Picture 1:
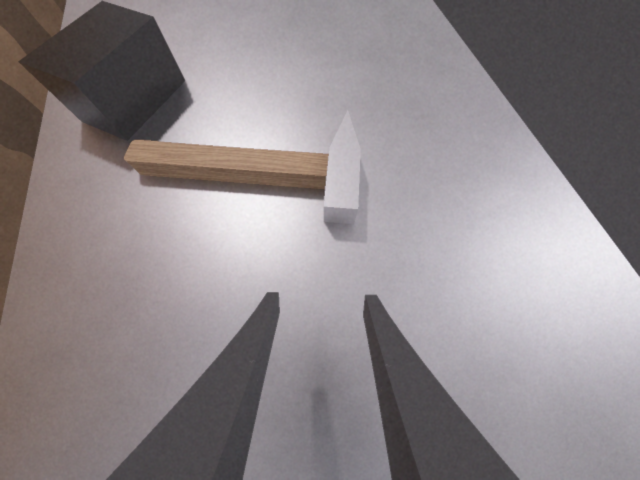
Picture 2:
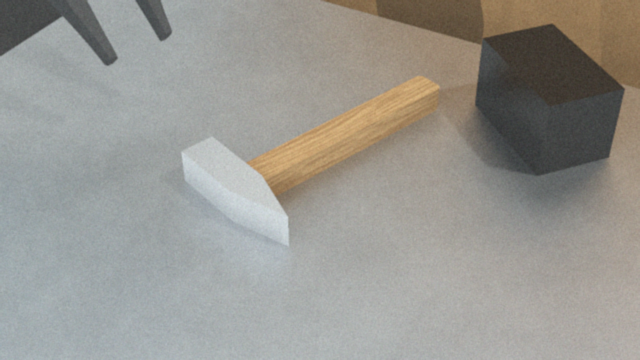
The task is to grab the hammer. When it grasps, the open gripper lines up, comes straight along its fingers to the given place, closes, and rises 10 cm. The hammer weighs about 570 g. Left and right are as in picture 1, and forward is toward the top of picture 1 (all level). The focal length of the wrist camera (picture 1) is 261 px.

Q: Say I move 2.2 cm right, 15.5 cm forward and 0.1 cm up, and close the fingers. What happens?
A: The fingers miss it, and close on air.

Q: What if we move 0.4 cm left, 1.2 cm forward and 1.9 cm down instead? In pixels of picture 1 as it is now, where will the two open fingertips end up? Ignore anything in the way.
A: (279, 288) and (352, 290)

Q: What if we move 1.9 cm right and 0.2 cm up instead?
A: (313, 301) and (398, 303)

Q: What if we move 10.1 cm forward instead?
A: (288, 155) and (354, 156)

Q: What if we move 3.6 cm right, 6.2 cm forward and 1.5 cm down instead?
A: (340, 214) and (407, 215)

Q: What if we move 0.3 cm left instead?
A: (274, 302) and (359, 304)

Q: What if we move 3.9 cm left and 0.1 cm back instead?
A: (208, 303) and (292, 305)

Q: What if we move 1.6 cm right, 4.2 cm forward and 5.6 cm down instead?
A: (312, 260) and (369, 262)

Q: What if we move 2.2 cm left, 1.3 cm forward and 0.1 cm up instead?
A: (241, 278) and (323, 280)
